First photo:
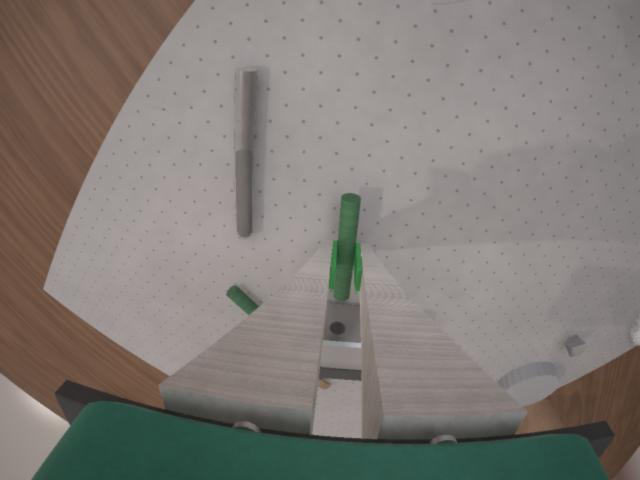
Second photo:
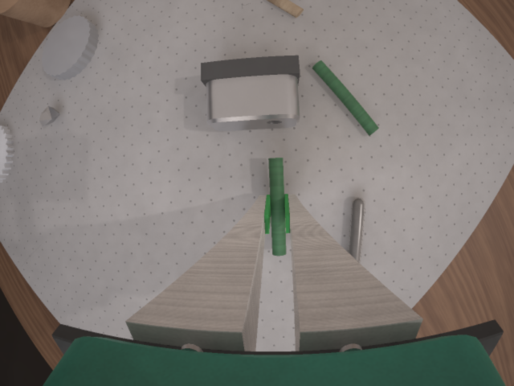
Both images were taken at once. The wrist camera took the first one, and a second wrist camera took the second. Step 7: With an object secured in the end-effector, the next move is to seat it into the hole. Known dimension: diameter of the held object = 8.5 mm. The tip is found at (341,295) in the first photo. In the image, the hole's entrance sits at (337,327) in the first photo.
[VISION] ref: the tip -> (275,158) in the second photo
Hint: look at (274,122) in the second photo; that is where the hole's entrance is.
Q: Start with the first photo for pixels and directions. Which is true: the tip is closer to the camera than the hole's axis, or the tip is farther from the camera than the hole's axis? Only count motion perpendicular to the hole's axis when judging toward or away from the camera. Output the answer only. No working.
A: farther

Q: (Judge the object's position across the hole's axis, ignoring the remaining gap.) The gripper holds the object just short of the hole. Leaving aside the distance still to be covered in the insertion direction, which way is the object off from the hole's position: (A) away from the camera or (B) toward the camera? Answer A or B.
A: A

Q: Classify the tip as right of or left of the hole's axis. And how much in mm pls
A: 0 mm

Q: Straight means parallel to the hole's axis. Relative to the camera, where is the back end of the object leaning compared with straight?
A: Away from the camera
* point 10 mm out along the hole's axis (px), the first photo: (338,316)
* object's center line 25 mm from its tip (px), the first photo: (345,257)
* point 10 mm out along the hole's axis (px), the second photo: (275,139)
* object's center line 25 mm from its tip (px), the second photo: (277,201)
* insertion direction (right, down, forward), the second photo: [-0.04, -1.00, -0.02]
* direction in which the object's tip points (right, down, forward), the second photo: [-0.05, -1.00, -0.08]
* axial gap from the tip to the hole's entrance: 20 mm
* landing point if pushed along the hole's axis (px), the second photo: (274,124)
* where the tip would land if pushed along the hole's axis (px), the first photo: (338,319)
